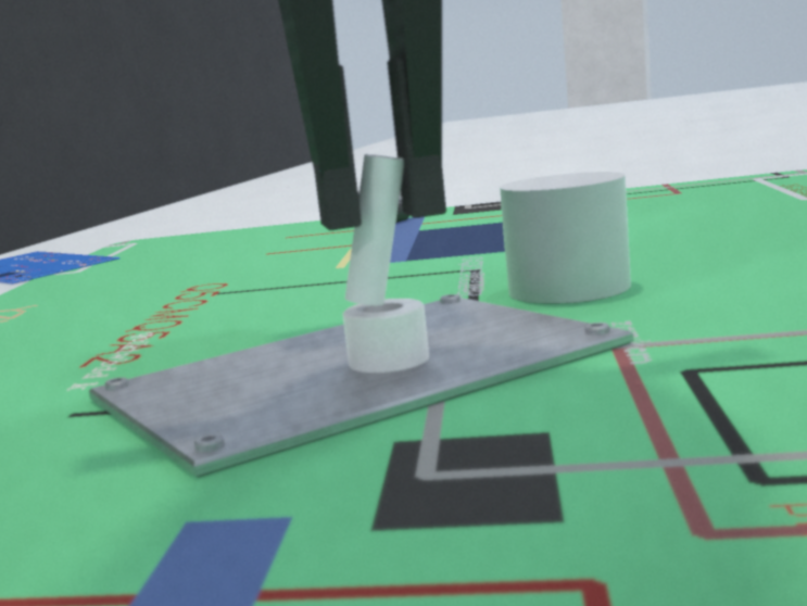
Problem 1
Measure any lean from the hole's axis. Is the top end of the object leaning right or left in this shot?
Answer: Right.
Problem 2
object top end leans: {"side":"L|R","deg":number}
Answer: {"side":"R","deg":14.4}
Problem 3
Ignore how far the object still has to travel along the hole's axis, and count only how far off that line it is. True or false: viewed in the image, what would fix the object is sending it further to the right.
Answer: True
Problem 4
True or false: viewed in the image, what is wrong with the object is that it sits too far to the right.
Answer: False
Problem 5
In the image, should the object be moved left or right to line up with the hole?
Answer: Right
